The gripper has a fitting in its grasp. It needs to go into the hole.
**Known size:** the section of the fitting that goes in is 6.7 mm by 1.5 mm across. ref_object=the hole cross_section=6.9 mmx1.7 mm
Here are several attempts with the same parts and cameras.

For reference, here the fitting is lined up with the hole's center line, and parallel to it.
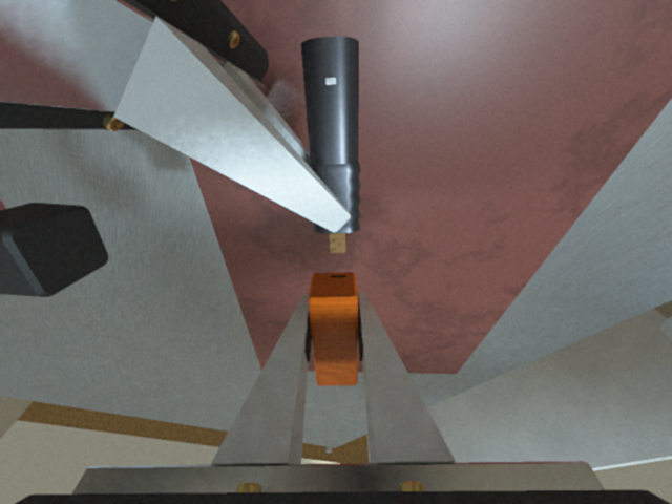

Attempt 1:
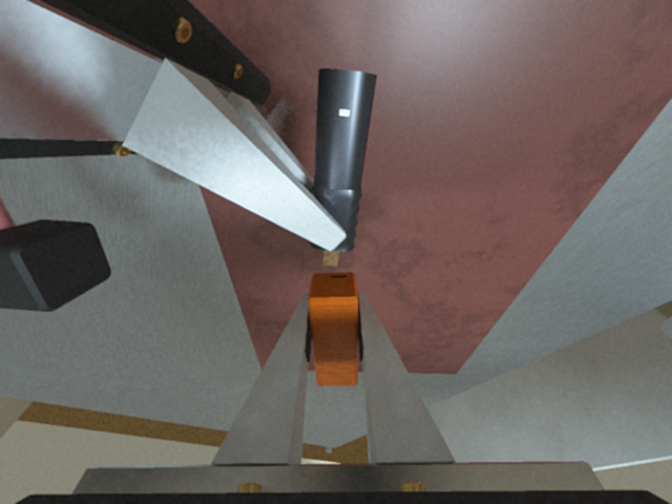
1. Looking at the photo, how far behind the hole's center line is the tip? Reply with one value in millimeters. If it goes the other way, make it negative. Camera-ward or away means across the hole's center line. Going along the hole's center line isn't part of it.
+2

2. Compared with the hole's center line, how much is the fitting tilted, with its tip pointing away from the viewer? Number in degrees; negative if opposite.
+6

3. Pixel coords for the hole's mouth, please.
(338,276)

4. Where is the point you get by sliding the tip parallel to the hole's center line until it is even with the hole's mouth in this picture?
(330,274)

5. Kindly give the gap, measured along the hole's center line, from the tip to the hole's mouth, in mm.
5 mm

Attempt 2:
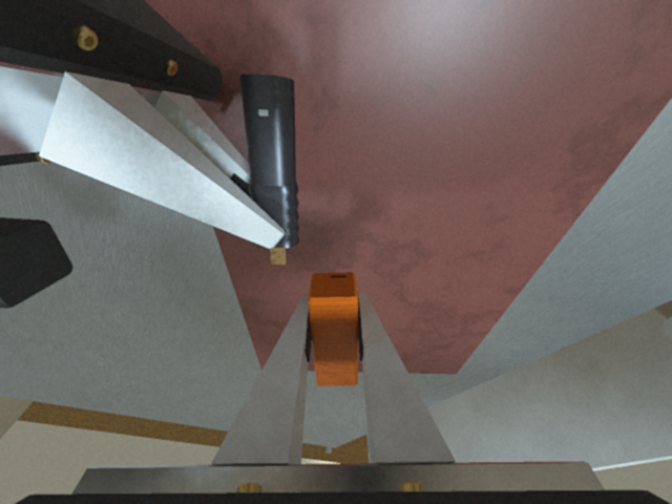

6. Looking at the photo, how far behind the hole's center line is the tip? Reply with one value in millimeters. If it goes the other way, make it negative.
+8

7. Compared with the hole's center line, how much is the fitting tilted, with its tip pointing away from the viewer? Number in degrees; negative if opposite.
+1

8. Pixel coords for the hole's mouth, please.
(338,276)

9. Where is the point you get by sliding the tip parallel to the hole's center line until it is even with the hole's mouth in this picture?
(280,273)

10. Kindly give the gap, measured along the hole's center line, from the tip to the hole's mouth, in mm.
5 mm

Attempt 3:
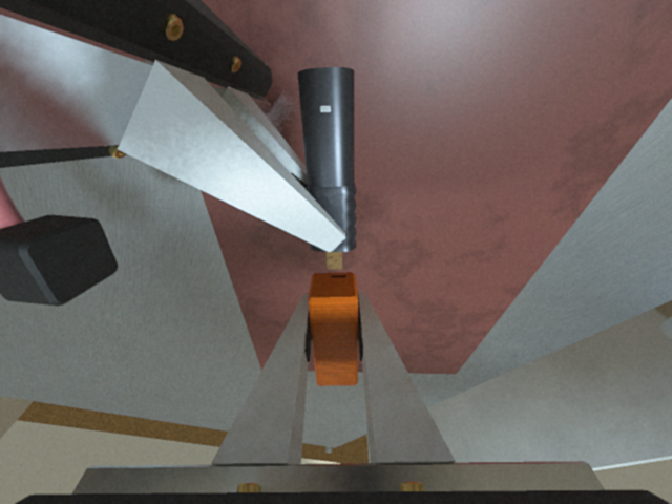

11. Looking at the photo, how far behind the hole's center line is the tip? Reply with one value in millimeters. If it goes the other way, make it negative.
-1

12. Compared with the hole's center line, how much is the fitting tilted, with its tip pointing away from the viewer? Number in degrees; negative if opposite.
0

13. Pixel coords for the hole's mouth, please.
(338,276)

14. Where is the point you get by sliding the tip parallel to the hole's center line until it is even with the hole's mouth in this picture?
(334,278)

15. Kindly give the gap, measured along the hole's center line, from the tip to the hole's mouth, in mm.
5 mm

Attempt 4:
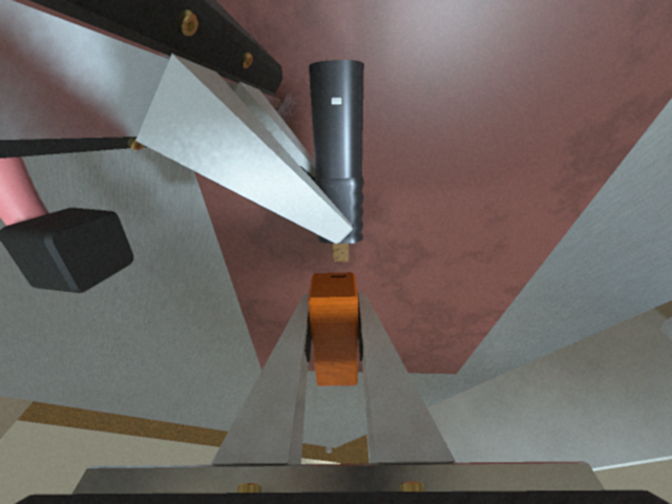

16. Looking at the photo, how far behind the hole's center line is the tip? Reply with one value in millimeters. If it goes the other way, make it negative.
+1

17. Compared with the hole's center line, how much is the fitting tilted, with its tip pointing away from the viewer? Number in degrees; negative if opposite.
0

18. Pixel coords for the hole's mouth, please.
(338,276)

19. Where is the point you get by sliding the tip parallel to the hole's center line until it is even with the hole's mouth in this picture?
(341,274)

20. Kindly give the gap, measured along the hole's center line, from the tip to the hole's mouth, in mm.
7 mm

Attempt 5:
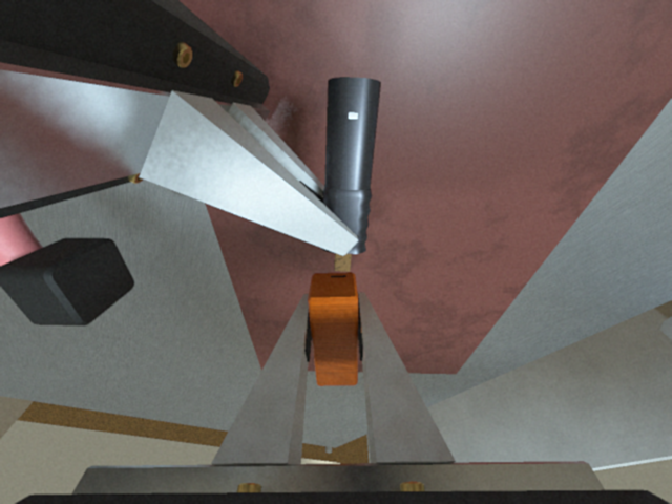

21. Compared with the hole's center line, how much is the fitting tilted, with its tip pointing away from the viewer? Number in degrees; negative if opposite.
-2

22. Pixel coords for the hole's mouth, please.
(338,276)

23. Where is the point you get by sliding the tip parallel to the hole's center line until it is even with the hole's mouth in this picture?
(342,276)

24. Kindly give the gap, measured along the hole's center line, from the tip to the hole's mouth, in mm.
3 mm

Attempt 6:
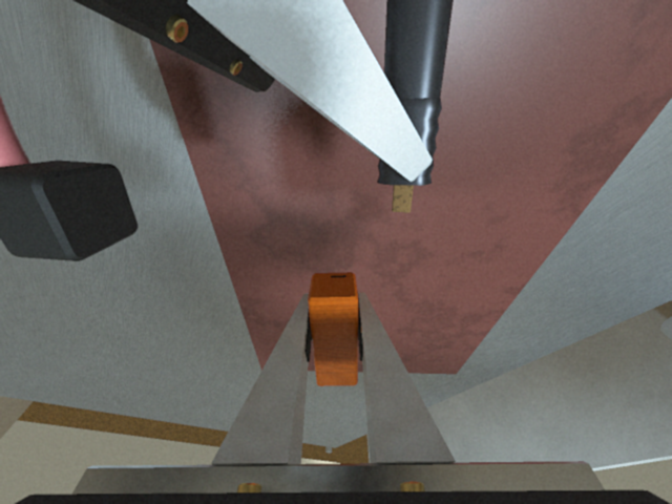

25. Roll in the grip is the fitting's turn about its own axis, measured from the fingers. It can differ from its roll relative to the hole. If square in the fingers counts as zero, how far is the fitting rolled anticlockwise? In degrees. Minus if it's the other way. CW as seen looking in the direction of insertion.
-14

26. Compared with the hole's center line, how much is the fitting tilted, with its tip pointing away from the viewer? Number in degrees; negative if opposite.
+1

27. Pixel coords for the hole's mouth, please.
(338,276)

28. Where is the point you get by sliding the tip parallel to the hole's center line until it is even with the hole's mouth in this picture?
(395,277)

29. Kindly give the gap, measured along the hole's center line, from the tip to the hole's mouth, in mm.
28 mm

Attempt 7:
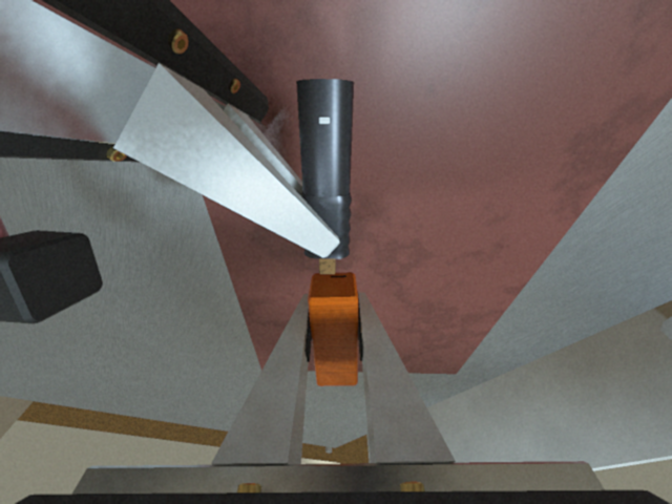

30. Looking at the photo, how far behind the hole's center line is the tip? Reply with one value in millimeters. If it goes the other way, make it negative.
-1

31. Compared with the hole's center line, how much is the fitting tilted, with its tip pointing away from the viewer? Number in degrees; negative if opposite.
+3

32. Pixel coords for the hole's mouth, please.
(338,276)

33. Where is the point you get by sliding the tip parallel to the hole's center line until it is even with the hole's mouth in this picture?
(327,277)

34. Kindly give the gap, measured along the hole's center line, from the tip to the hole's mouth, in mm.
2 mm
